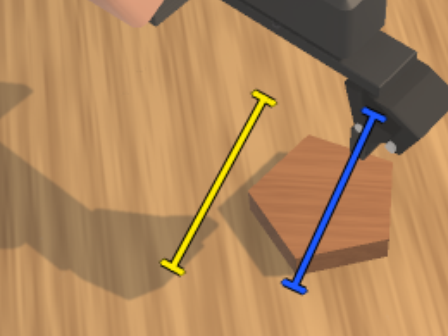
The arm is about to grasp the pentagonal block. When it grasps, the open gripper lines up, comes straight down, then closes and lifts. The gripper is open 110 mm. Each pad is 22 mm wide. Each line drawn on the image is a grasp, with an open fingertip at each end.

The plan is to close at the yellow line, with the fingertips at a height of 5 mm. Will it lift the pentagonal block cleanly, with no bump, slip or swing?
No
